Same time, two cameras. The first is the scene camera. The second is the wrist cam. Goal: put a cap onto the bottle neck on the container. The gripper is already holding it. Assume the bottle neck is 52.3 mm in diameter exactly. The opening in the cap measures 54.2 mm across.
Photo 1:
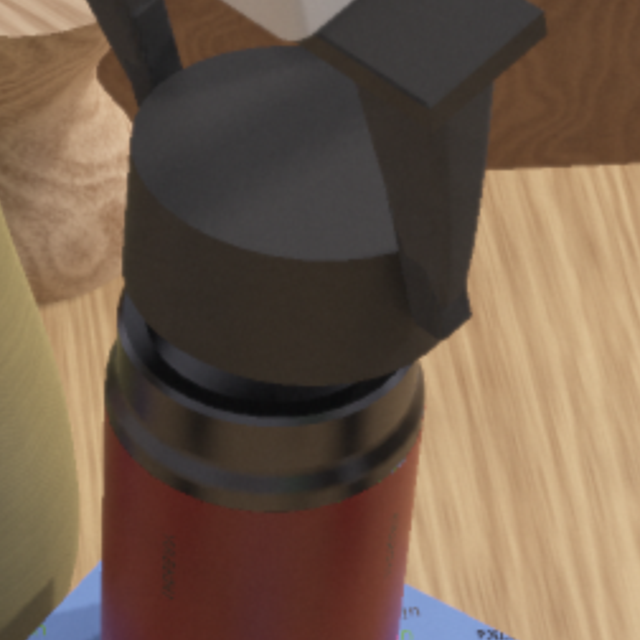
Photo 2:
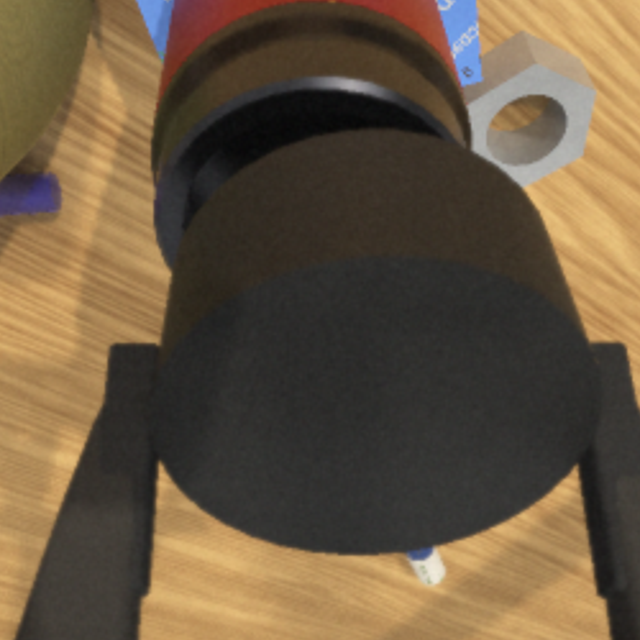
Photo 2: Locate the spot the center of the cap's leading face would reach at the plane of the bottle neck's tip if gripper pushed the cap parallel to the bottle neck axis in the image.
(352, 240)

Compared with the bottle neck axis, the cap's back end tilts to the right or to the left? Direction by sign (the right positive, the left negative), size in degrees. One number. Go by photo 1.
2

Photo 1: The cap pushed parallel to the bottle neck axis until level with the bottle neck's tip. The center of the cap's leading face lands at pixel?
(287, 337)

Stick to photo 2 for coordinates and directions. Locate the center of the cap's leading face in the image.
(359, 304)

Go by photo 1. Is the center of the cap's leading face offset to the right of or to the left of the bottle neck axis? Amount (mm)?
3.5 mm right

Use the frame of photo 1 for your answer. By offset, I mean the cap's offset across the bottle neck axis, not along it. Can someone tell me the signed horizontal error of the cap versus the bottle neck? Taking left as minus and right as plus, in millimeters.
+3.5 mm

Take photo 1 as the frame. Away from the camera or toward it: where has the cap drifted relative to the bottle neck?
Toward it

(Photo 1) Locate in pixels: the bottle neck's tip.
(268, 313)

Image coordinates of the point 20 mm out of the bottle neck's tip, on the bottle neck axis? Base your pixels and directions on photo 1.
(274, 228)

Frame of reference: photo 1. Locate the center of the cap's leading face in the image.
(292, 273)

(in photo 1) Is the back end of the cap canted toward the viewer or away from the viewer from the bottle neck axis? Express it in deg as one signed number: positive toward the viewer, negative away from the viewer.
-3

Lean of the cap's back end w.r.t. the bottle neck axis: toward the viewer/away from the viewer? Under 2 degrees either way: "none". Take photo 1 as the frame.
away

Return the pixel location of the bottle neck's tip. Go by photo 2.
(314, 233)

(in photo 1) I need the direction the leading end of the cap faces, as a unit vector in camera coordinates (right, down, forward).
[0.01, 0.78, 0.63]
